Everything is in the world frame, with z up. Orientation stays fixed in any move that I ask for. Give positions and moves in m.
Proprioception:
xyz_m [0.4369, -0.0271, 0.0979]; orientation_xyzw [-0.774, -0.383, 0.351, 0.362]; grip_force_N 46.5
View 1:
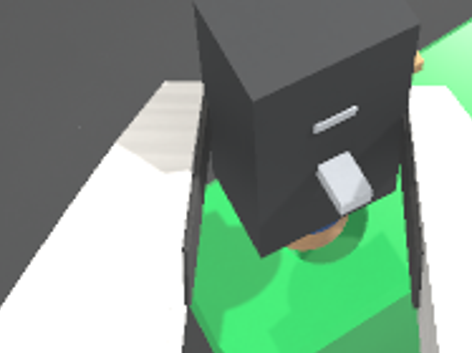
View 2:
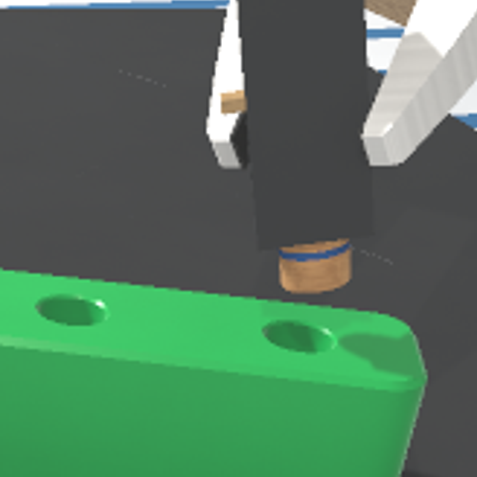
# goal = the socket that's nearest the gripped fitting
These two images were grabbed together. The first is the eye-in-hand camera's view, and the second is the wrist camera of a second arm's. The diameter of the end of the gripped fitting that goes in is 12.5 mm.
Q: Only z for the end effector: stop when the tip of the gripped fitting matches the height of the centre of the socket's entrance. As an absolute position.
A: [0.4369, -0.0271, 0.0880]

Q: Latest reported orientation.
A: [-0.774, -0.383, 0.351, 0.362]

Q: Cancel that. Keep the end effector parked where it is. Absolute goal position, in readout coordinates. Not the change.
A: [0.4369, -0.0271, 0.0979]
